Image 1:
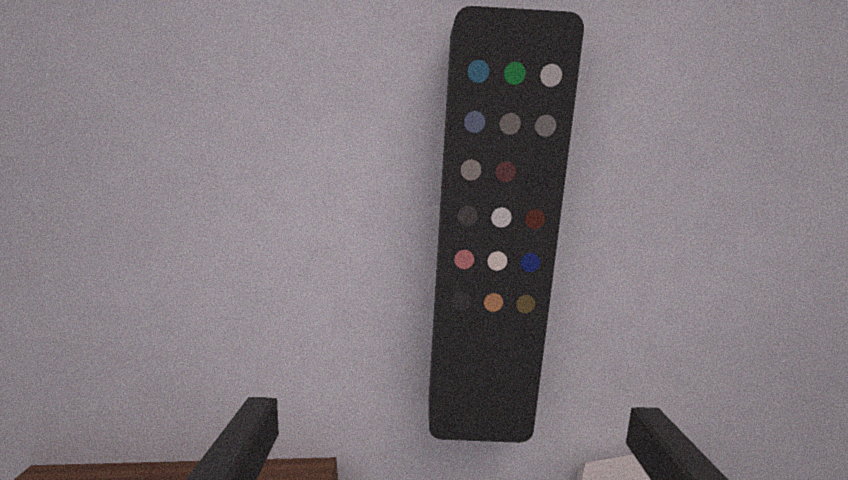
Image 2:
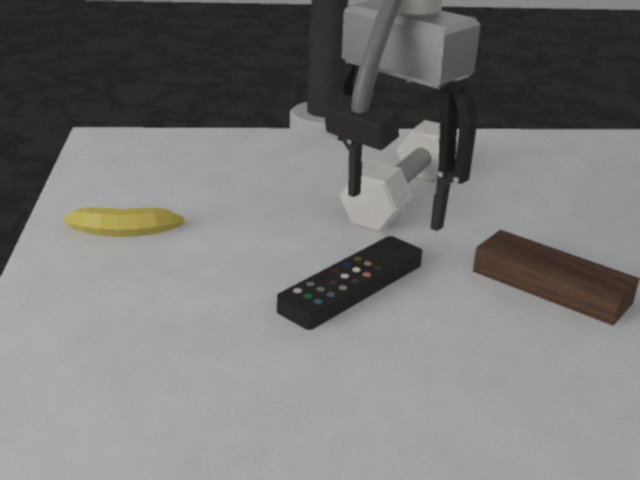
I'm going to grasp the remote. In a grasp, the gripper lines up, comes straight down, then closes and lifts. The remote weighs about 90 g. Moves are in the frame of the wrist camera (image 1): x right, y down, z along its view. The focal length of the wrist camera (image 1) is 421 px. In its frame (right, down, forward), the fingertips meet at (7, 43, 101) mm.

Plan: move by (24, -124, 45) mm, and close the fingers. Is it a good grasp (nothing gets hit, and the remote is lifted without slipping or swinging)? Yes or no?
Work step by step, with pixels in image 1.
Open fingertips: (392, 3) and (633, 13)
Their height above the table: 4 mm
Way in: clear.
The fingers overlap it by 13 mm from their tips.
They only catch its edge, so the first finger pushes it aside.
Answer: No

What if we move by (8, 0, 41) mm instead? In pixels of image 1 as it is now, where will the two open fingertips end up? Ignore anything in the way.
(345, 365) and (594, 371)

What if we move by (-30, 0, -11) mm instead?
(120, 437) and (513, 447)

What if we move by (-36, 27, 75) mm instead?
(253, 406) and (454, 411)

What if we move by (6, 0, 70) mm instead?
(353, 343) and (559, 349)
